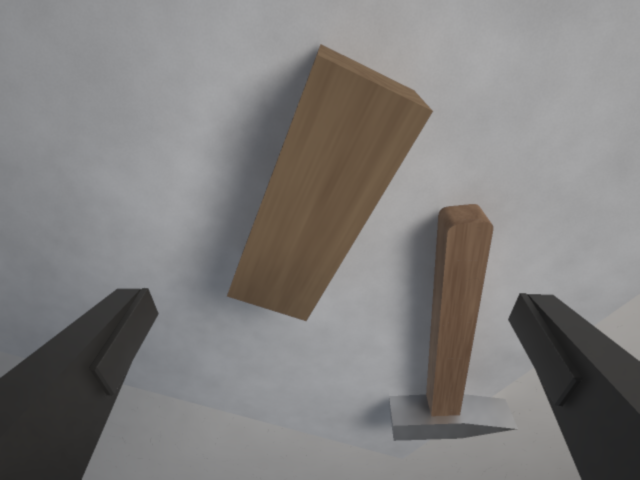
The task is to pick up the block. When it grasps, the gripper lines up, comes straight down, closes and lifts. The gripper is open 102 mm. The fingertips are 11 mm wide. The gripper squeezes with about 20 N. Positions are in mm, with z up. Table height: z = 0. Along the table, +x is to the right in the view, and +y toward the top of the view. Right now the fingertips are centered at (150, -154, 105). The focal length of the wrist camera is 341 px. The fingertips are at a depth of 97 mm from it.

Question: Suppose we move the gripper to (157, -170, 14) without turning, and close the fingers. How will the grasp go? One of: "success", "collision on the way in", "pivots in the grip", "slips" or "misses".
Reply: success

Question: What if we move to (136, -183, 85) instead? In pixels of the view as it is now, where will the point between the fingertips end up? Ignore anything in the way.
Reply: (292, 318)

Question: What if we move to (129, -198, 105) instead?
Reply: (267, 388)

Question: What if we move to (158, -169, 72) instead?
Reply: (350, 268)

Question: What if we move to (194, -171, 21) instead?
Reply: (416, 208)
